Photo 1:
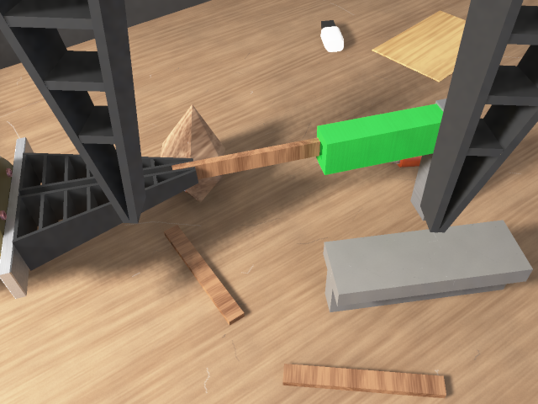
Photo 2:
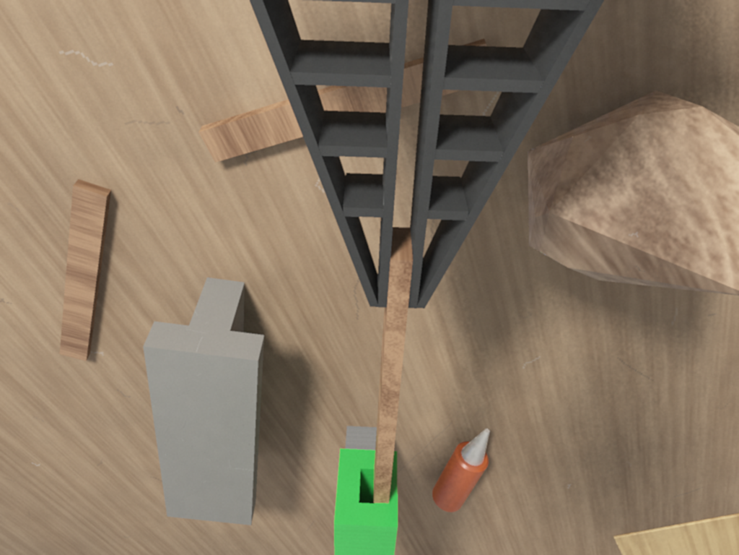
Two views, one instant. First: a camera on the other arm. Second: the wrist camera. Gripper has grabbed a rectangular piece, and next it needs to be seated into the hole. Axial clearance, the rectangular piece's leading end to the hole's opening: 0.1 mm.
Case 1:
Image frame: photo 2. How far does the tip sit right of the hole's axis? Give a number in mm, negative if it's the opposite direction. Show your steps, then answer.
Tip at (381, 485), hole at (367, 485)
Gap along the axis ≈ 0.1 mm
Pushed straight in, it lands at (381, 486)
Its miss has a component of 13.9 px right
Scale that way ≈ 3.46 px/mm
Offset = 13.9 / 3.46 = 4.0 mm
So: 4.0
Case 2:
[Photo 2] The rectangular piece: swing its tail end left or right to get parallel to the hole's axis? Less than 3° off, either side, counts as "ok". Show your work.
Tip at (381, 485)
50 mm back along its center line: (390, 370)
If it were straight, that would be at (390, 370)
The difference has a component of 0.0 px right
At about 4.26 px/mm, that's 0.0 / 4.26 = 0.0 mm
Its tail end leans asin(0.0 / 50) = 0° that way
So: ok
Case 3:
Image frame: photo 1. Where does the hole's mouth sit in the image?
(321, 150)
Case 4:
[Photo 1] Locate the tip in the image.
(318, 146)
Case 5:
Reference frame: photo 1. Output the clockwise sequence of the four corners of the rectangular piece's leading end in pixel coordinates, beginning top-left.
(317, 137), (320, 141), (319, 155), (317, 151)
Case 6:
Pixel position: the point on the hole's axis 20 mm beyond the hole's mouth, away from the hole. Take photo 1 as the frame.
(288, 157)
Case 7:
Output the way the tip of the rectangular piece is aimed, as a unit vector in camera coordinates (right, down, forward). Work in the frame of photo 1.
[0.97, -0.20, 0.14]
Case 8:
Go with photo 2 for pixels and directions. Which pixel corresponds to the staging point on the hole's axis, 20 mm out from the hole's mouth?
(369, 445)
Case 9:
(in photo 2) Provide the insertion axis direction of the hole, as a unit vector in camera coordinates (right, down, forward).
[-0.03, 0.76, 0.64]
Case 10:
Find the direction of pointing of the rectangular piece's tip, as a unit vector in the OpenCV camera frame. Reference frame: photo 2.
[-0.03, 0.76, 0.64]
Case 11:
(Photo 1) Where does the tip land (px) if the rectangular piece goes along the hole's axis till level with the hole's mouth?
(318, 146)
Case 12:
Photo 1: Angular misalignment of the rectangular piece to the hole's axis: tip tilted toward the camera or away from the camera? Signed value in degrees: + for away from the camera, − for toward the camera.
0
